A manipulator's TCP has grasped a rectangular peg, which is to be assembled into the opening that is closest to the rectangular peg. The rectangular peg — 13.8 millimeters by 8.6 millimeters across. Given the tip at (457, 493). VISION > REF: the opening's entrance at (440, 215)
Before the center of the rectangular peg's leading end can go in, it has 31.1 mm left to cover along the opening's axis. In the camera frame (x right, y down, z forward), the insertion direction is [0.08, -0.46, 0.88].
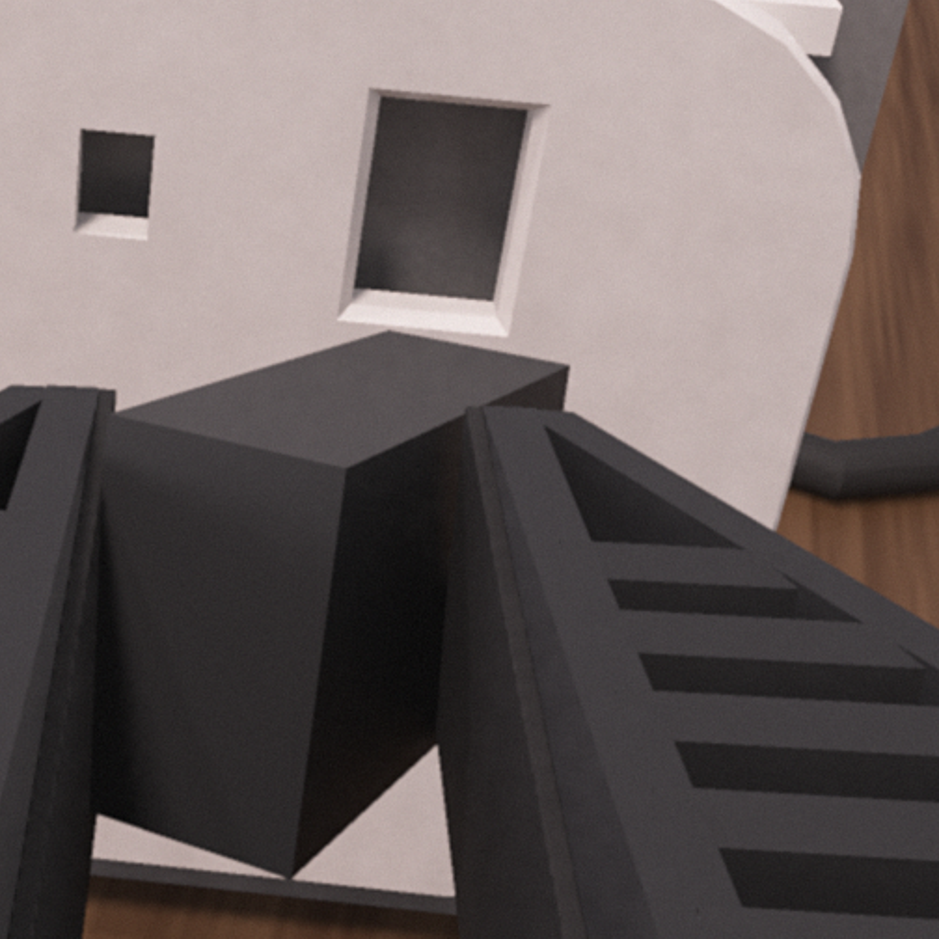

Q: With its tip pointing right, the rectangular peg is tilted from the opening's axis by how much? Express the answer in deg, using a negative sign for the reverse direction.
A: 18
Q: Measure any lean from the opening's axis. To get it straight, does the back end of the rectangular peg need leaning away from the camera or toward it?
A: Away from the camera
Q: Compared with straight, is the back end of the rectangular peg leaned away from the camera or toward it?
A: Toward the camera
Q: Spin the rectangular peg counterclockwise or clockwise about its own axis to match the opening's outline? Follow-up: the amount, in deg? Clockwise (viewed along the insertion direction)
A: clockwise, 3°
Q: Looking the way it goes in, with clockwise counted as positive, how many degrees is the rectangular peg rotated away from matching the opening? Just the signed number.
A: -3
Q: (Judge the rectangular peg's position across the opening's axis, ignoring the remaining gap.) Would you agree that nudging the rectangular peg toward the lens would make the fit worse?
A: Yes
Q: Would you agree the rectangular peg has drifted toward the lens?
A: Yes
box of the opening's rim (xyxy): [351, 101, 535, 324]
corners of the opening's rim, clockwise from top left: (380, 101), (535, 115), (497, 324), (351, 310)
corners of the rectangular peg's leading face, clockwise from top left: (388, 329), (570, 364), (526, 662), (350, 615)
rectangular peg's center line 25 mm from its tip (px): (235, 621)
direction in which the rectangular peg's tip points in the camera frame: [0.46, -0.05, 0.89]
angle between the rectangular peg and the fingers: 30°
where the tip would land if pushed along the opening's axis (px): (419, 189)
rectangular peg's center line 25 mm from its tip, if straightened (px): (509, 919)
